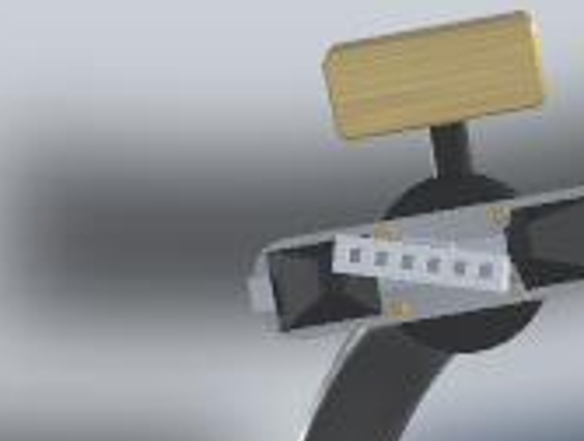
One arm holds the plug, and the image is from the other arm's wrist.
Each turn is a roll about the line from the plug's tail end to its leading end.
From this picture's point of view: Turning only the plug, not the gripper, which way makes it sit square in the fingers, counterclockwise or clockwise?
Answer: counterclockwise

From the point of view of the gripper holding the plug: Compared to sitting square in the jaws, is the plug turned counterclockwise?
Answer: yes

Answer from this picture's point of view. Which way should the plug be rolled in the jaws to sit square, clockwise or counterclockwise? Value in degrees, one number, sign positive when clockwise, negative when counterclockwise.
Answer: -17
